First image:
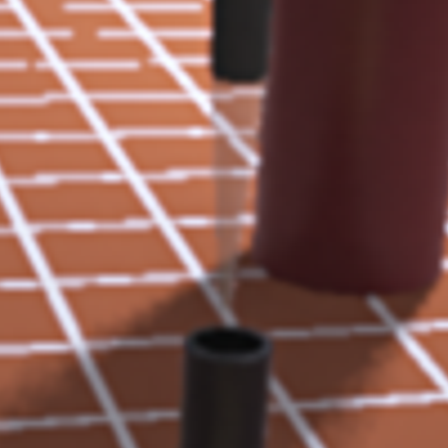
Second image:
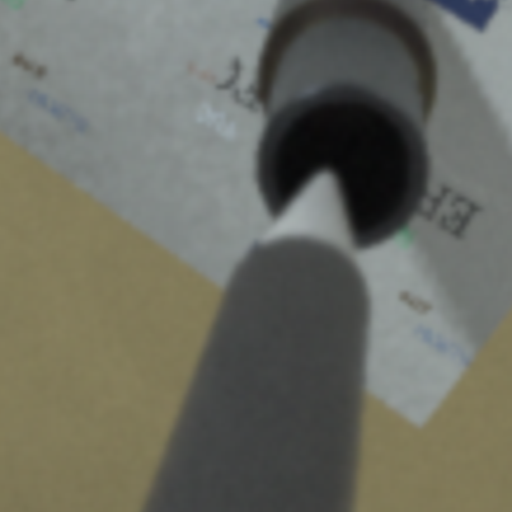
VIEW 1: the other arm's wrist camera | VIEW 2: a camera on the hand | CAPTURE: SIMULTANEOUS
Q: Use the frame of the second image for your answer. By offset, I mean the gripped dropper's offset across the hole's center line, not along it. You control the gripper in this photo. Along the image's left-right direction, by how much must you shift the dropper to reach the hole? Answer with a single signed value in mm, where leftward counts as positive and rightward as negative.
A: -1.3 mm

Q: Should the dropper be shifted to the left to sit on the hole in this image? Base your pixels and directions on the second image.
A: No
